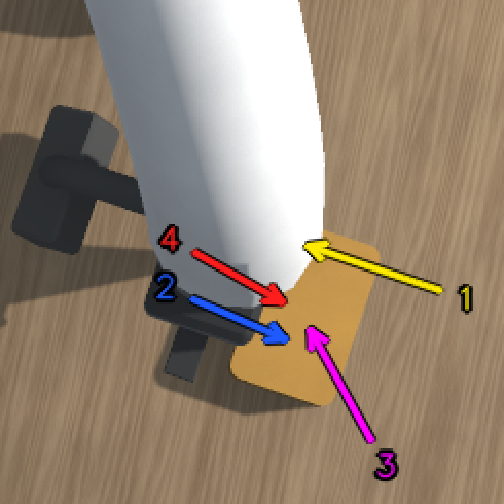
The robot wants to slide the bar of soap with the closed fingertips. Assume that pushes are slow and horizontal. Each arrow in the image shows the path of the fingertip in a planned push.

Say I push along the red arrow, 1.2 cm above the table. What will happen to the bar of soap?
It slides along with almost no turn.
